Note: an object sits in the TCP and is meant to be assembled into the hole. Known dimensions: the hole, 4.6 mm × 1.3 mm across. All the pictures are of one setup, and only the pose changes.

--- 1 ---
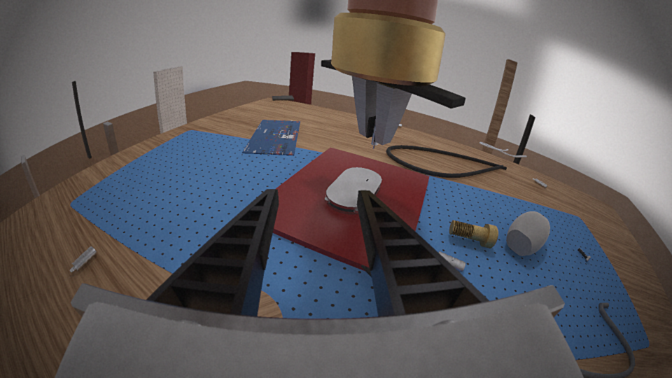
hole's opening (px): (367, 180)
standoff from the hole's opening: 30 mm

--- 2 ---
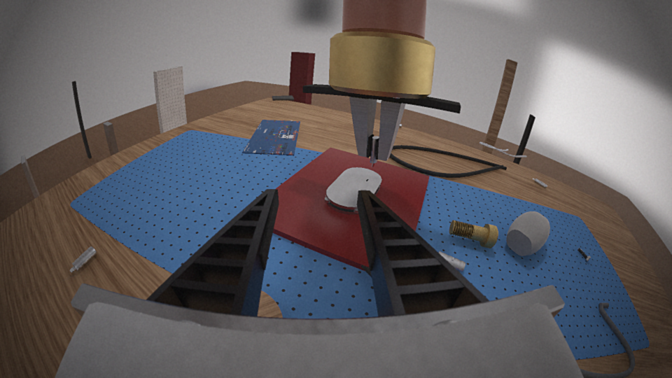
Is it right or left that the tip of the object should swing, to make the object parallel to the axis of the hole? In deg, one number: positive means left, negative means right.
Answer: 4.6
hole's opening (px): (367, 180)
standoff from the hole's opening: 15 mm
